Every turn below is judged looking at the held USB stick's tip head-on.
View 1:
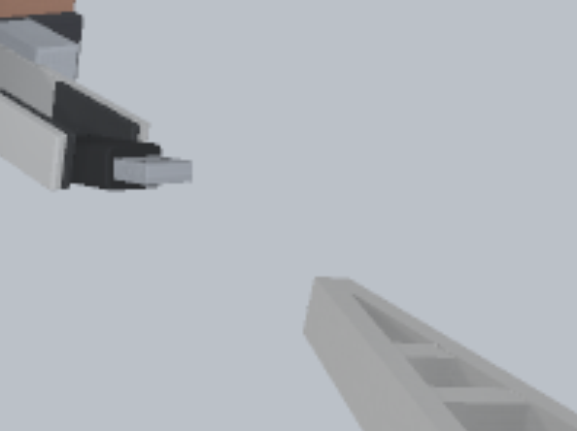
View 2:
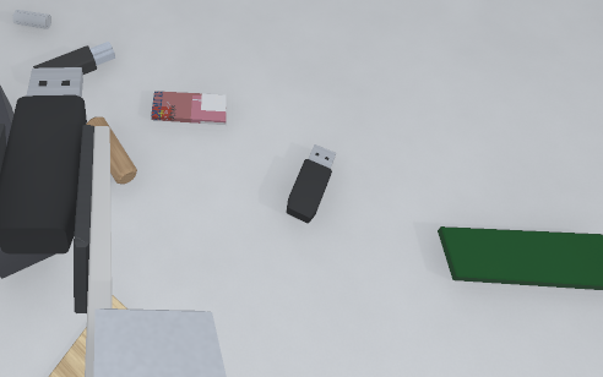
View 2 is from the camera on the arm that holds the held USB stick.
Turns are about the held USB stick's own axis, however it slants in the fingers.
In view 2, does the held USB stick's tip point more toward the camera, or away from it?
Away
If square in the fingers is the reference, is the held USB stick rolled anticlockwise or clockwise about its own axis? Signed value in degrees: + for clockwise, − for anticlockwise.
4
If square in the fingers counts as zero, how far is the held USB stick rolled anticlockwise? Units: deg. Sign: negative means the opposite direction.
-4
